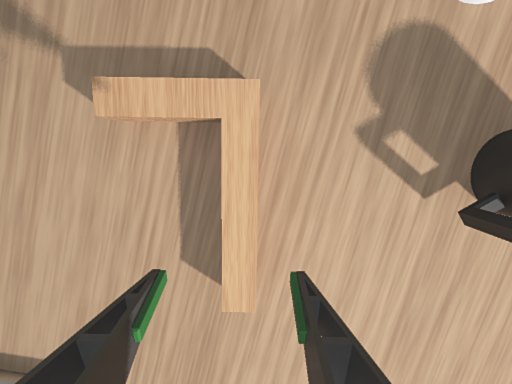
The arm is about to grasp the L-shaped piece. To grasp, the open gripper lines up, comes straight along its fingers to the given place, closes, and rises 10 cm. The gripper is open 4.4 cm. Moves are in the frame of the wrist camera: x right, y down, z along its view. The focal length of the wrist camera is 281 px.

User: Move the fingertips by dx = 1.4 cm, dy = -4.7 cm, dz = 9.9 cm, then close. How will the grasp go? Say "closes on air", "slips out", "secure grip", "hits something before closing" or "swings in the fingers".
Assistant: hits something before closing
